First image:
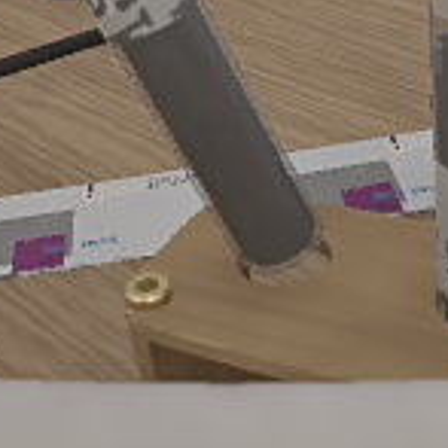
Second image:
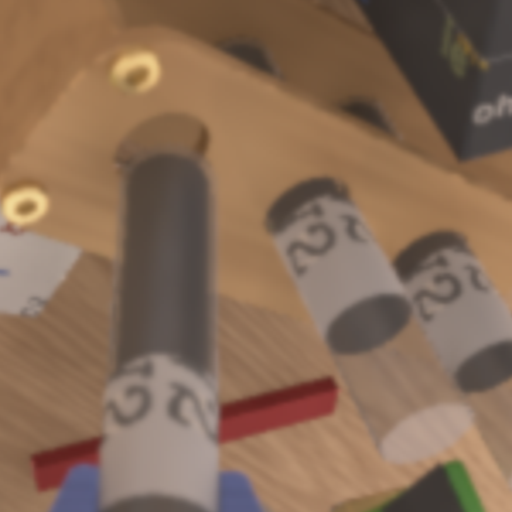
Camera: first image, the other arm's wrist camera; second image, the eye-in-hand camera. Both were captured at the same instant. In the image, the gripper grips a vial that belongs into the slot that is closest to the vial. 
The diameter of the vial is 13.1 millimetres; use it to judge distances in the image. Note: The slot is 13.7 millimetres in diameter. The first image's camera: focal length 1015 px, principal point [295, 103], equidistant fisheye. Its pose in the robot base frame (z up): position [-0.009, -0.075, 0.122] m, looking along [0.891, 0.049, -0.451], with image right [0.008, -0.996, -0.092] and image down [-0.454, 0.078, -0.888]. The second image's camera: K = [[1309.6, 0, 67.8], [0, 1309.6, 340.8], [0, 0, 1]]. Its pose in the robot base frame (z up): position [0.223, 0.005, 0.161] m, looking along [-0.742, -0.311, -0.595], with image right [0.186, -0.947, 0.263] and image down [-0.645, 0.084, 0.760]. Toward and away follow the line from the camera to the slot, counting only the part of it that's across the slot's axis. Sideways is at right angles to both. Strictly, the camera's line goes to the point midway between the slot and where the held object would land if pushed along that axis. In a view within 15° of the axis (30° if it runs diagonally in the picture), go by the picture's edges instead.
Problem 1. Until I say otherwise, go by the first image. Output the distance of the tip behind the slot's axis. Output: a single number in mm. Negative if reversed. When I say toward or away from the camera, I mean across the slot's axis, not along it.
-2.1
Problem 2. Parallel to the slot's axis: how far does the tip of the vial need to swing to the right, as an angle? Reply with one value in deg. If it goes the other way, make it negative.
-20
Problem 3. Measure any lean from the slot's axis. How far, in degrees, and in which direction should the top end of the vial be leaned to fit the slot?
20° to the right
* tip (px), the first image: [284, 246]
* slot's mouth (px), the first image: [284, 257]
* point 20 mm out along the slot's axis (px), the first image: [269, 135]
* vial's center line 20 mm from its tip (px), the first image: [219, 132]
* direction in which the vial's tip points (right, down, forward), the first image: [0.42, 0.81, 0.40]
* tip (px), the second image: [168, 177]
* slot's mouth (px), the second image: [162, 150]
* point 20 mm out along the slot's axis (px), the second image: [209, 256]
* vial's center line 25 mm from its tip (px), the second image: [164, 310]
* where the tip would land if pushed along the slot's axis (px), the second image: [161, 161]
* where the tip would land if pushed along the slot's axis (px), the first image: [286, 265]
